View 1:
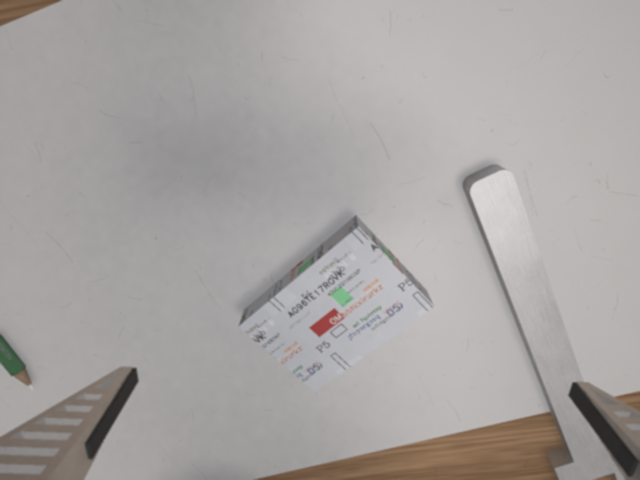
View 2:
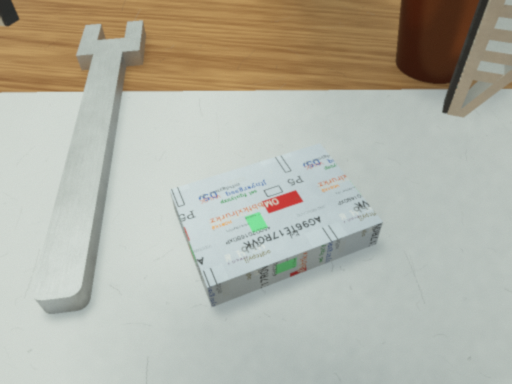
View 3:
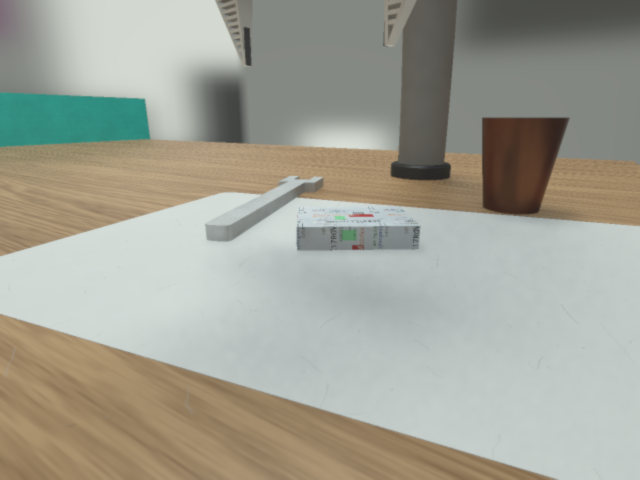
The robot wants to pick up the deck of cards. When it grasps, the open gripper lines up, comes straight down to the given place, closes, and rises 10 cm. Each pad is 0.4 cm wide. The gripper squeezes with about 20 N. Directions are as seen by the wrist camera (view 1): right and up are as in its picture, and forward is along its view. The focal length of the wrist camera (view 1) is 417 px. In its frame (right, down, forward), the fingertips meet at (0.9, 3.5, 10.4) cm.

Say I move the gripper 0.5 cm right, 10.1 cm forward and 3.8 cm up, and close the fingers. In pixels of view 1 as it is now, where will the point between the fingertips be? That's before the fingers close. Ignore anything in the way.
(346, 234)

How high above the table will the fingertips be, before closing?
1.2 cm

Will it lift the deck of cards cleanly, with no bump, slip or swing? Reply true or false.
false
